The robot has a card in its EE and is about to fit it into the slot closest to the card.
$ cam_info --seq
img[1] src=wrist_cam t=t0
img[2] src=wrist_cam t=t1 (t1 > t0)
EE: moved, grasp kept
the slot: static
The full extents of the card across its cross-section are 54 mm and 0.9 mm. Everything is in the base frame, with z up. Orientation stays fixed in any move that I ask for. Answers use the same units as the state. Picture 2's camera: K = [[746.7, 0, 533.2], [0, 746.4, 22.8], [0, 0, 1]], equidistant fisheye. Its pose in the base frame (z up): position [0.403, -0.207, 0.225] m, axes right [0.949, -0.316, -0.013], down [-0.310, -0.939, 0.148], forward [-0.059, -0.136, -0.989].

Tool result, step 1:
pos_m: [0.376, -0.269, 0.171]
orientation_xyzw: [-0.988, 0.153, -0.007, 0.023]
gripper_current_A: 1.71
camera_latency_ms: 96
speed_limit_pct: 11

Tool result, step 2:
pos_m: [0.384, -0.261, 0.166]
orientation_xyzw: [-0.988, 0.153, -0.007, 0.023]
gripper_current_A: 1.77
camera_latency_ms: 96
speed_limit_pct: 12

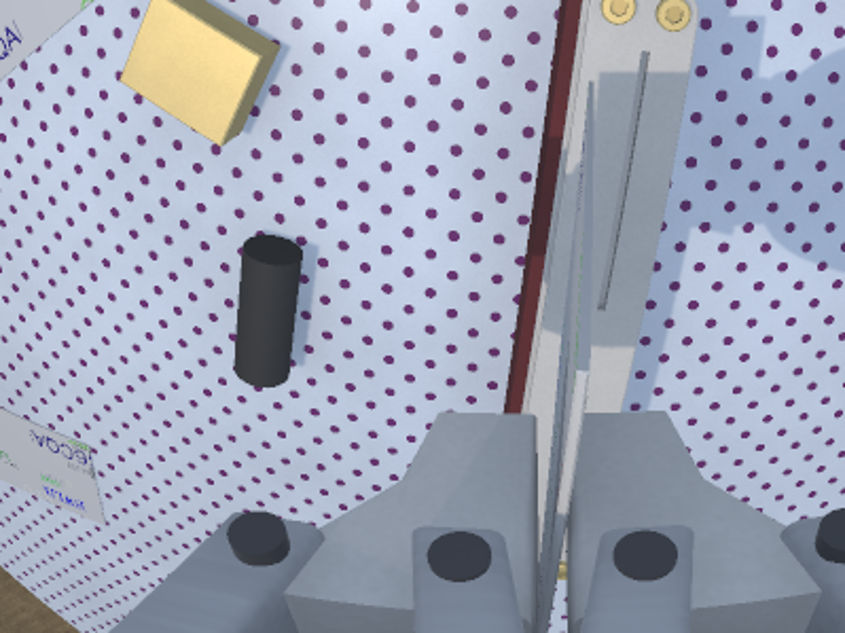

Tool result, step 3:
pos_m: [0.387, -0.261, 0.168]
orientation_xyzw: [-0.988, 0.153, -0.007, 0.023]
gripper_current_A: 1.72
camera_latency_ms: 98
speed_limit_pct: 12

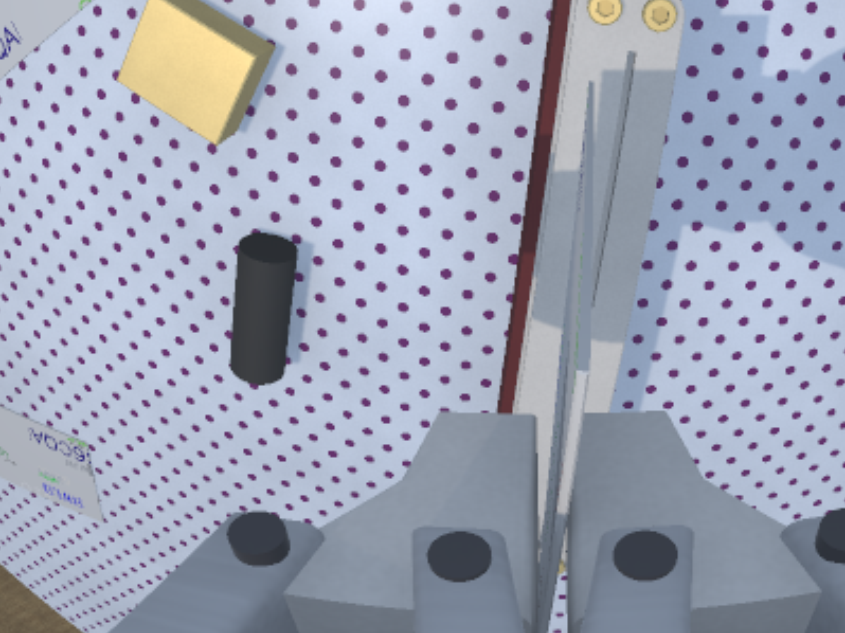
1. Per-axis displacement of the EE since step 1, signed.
[0.011, 0.008, -0.003]
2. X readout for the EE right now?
0.387 m
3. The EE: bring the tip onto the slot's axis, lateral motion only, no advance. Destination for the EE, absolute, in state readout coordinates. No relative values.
[0.395, -0.260, 0.168]
